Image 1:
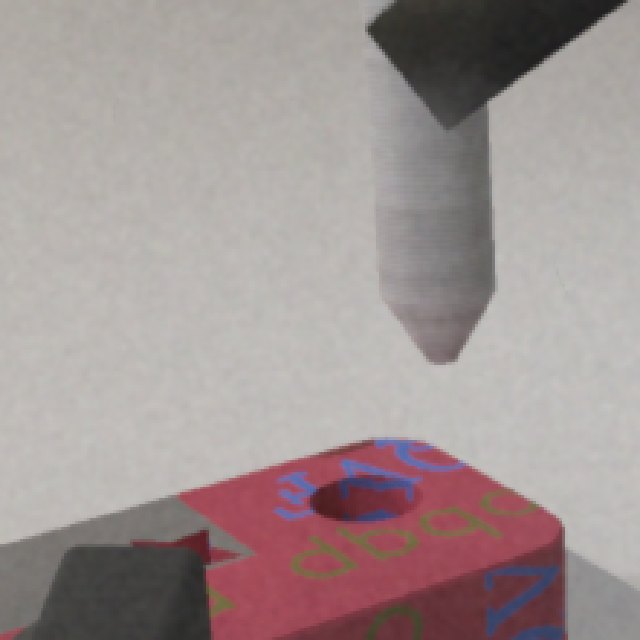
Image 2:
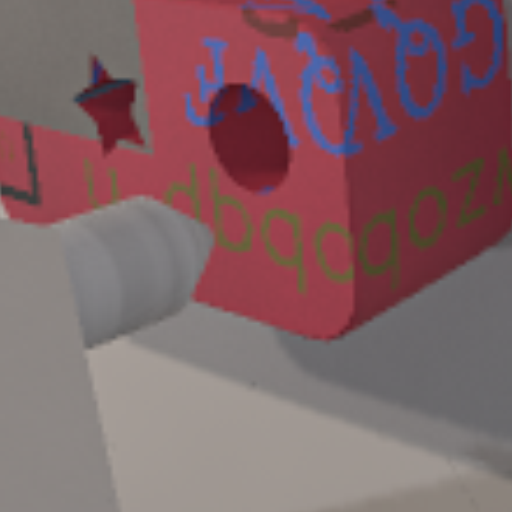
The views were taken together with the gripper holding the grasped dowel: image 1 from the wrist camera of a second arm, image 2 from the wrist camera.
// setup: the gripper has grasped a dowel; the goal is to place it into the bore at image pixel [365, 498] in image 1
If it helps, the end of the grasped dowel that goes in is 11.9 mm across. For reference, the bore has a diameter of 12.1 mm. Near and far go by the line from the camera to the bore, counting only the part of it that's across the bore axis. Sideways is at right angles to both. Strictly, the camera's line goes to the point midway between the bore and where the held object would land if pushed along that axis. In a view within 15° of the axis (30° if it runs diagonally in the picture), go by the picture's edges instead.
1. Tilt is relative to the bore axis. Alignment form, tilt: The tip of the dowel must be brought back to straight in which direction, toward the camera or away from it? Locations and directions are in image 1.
The tip must be brought back 7.0° away from the camera.
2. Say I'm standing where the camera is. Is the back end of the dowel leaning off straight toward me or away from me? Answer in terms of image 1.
Away
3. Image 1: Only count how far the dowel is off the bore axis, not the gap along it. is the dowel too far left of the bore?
no
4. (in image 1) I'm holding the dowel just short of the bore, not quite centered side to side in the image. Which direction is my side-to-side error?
Rightward.
